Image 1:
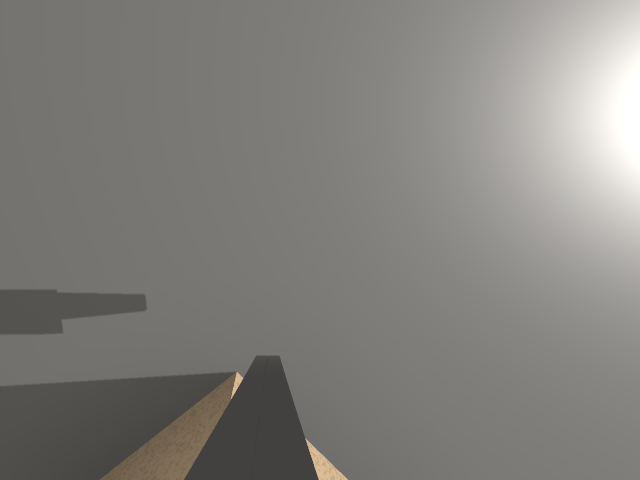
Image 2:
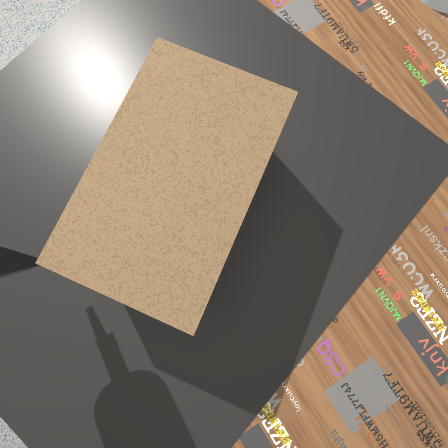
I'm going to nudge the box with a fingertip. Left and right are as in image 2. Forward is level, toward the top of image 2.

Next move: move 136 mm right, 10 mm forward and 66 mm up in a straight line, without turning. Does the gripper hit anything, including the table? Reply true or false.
true
